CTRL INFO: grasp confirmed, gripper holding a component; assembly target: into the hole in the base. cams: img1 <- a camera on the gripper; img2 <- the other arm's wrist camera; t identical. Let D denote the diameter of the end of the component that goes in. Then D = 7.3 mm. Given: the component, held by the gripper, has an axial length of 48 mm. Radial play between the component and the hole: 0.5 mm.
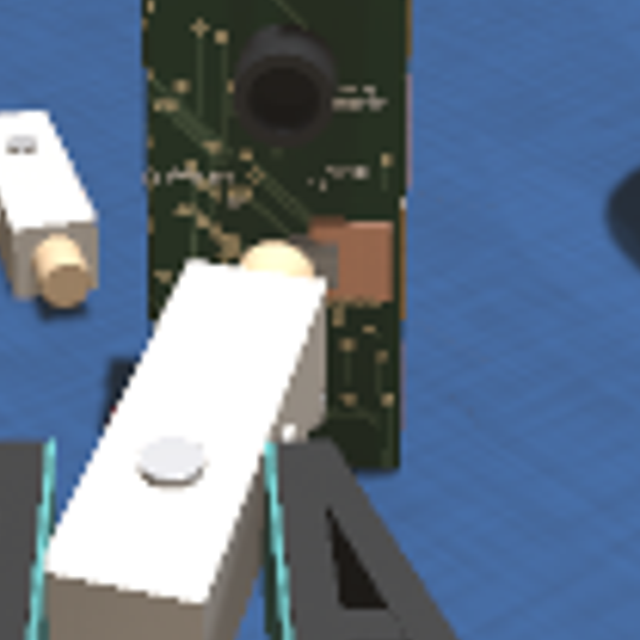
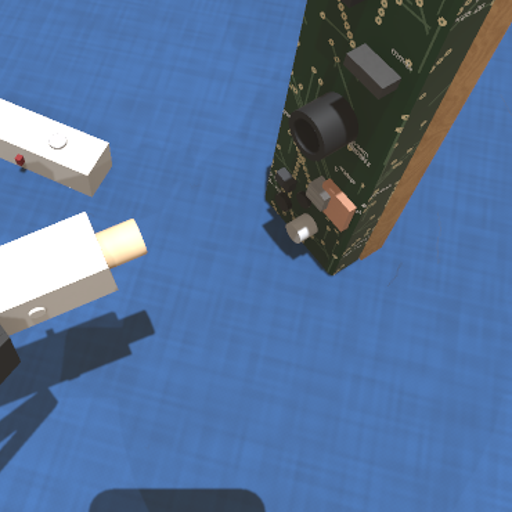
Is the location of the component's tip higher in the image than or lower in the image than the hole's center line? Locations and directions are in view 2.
lower
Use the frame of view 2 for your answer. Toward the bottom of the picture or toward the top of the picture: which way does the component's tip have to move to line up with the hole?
up
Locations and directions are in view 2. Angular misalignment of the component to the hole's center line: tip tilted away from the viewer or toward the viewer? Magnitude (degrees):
toward, 10 degrees
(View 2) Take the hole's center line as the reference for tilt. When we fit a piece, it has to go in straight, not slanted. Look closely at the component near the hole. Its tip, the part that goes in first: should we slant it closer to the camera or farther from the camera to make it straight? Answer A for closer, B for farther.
B
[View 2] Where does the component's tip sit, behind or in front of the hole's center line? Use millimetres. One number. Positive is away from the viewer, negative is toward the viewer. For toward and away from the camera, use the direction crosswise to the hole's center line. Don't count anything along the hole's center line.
-1.5
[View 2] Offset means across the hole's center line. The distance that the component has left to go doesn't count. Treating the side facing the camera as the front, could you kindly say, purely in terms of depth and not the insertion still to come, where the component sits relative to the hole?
In front of it
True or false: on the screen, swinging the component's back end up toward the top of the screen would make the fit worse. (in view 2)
True
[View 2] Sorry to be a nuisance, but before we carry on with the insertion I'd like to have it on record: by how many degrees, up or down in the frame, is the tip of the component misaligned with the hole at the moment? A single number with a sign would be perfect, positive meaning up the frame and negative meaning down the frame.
-7°
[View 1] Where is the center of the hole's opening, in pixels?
(283, 101)
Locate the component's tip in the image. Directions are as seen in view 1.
(278, 274)
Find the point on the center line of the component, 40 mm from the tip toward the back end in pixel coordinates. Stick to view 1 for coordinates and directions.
(153, 571)
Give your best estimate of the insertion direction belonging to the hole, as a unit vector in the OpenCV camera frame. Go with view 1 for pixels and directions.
[0.10, -0.33, 0.94]
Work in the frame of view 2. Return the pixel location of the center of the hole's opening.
(306, 136)
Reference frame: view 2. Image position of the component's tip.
(140, 235)
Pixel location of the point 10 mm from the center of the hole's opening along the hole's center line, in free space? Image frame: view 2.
(267, 158)
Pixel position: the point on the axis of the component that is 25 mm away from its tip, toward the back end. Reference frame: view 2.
(17, 286)
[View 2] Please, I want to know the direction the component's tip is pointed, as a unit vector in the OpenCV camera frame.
[0.92, -0.38, 0.07]
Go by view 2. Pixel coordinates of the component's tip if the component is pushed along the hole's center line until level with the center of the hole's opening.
(311, 138)
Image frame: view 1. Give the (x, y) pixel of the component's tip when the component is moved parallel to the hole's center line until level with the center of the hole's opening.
(296, 93)
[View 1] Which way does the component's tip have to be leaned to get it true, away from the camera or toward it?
Away
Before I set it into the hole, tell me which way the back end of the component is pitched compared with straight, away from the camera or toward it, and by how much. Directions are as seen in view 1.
Away from the camera by 7°
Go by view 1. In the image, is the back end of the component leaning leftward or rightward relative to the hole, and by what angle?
Leftward, 10°
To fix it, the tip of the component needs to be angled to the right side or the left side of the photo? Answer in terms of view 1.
It needs to be angled to the left side.
